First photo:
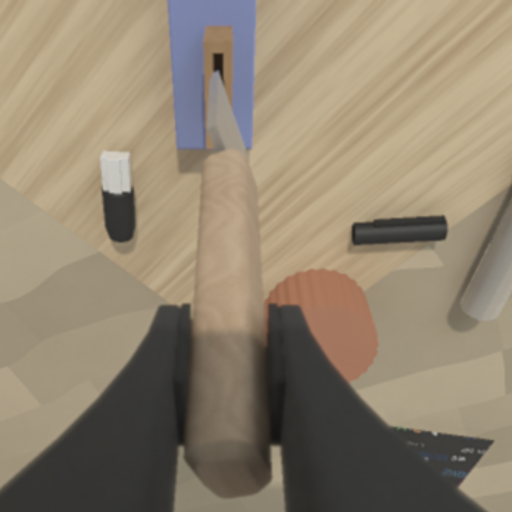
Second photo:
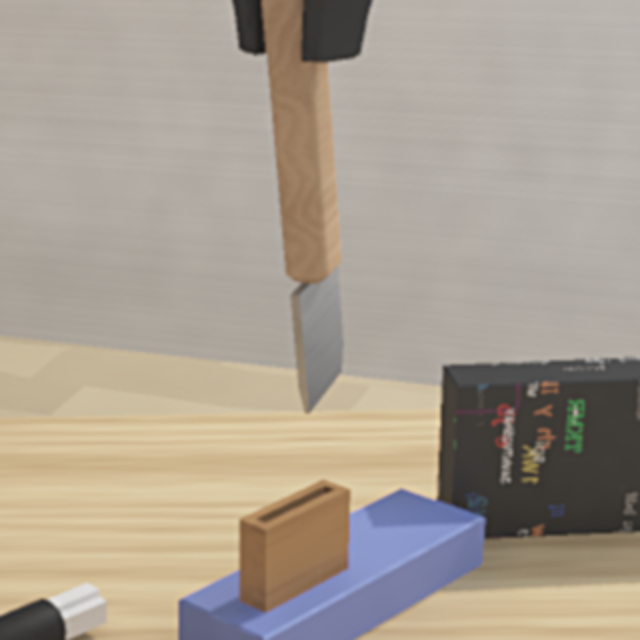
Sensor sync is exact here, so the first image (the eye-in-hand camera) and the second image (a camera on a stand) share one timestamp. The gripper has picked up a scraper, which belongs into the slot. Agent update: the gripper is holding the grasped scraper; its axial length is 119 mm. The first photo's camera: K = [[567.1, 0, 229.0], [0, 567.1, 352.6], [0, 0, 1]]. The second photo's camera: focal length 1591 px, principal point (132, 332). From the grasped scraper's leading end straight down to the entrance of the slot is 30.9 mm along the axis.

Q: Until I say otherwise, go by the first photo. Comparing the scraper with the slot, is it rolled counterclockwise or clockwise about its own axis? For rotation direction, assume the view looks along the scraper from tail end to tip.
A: Counterclockwise
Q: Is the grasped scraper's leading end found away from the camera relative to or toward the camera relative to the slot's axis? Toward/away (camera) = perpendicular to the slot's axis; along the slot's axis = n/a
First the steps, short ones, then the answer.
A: The first photo: tip at (230, 112), slot at (218, 98)
The second photo: tip at (323, 392), slot at (295, 503)
Let g be the gap along the axis, d the offset away from the first photo's camera, and s the offset to the right in the first photo
s ≈ 3.8 mm
In the first photo it looks 3.4 mm out along the axis: 0.3 g + 0.95 d - 0.03 s = 3.4
In the second photo it looks 28.7 mm out along the axis: 0.9 g - 0.32 d - 0.29 s = 28.7
Solving: g = 31.0 mm, d = -6.1 mm
So: Toward
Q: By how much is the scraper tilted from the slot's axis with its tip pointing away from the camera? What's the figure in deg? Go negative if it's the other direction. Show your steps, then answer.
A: Tip at (230, 112)
50 mm back along its center line: (230, 214)
If it were straight, that would be at (230, 189)
The difference has a component of 26.3 px away from the camera
At about 4.04 px/mm, that's 26.3 / 4.04 = 6.5 mm
Its tail end leans asin(6.5 / 50) = 7° that way, so its tip points toward the camera
So: -7
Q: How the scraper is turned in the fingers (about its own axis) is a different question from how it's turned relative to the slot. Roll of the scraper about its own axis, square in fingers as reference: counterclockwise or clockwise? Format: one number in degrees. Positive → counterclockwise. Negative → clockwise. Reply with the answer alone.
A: 19
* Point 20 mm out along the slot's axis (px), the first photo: (217, 119)
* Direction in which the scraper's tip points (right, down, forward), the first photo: [0.00, -0.75, 0.66]
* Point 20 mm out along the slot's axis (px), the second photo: (296, 433)
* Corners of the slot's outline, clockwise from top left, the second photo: (254, 518), (324, 485), (335, 489), (265, 523)
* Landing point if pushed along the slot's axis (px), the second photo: (321, 501)
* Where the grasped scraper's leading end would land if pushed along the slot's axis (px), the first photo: (230, 80)
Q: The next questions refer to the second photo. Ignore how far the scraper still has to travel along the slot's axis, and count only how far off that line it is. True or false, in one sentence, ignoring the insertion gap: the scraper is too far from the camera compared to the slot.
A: True, it is too far from the camera.
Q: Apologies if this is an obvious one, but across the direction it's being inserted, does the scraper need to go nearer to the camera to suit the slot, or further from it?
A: nearer
